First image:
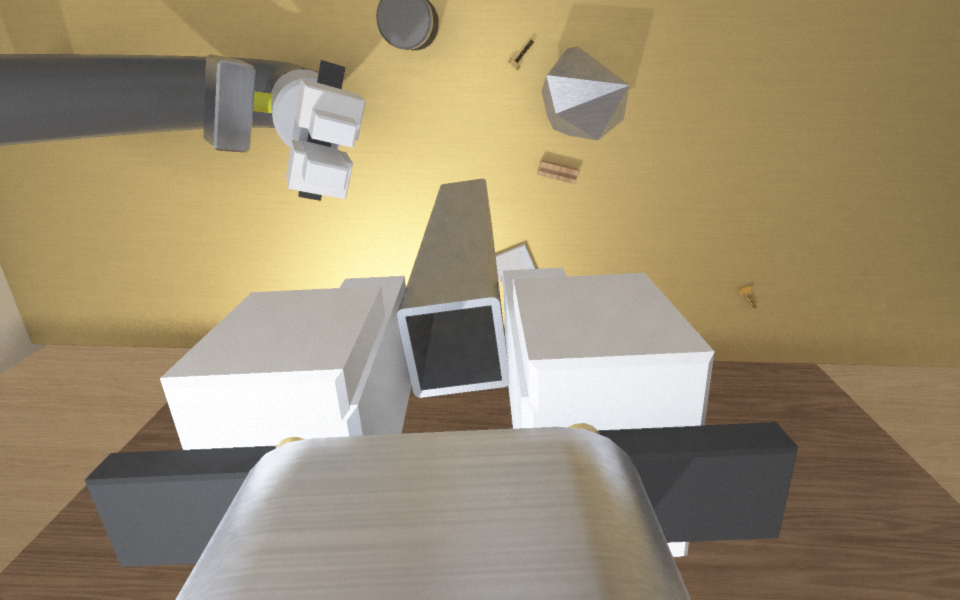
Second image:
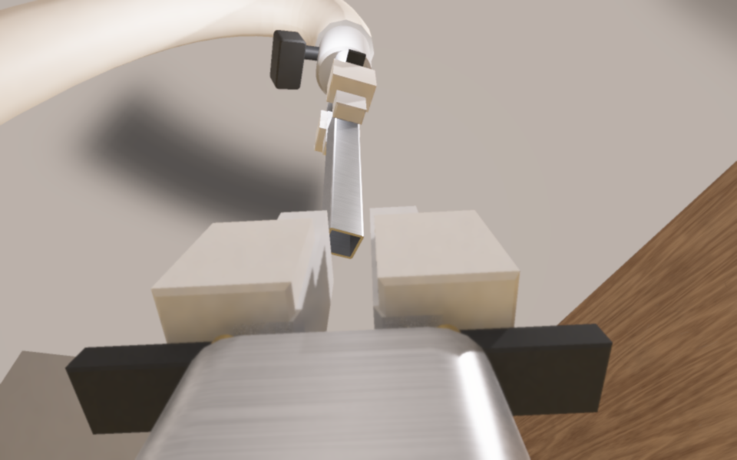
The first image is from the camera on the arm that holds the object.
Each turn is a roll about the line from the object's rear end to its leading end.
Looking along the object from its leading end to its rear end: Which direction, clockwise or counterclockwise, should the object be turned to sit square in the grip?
Counterclockwise
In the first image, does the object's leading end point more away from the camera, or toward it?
Away
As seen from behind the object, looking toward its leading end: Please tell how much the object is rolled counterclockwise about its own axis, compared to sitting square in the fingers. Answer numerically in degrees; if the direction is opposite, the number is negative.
5
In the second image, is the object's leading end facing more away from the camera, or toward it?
Toward
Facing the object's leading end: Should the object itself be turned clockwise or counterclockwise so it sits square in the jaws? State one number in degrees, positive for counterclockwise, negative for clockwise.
5
